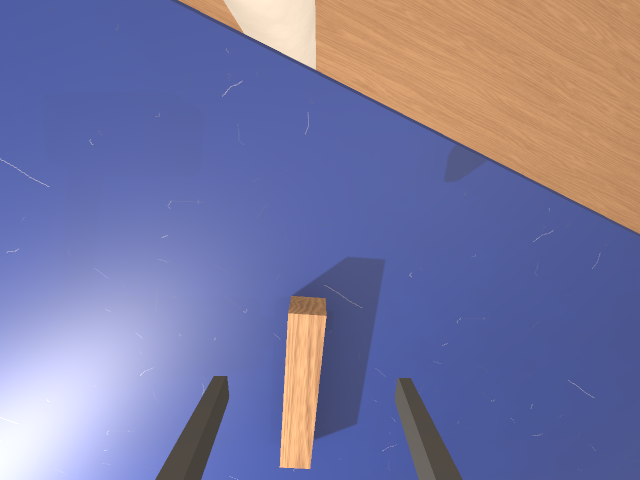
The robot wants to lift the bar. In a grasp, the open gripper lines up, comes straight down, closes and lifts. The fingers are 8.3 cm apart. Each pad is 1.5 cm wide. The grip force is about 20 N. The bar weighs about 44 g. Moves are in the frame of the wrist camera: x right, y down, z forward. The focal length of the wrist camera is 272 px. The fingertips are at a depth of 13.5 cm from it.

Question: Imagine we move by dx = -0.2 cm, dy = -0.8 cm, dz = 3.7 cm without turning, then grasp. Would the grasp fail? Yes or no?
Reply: Yes

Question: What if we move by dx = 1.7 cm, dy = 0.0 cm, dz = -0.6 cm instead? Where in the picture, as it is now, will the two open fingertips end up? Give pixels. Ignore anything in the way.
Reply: [259, 392] and [434, 394]

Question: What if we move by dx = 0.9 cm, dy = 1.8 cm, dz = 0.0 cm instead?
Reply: [245, 422] and [413, 423]
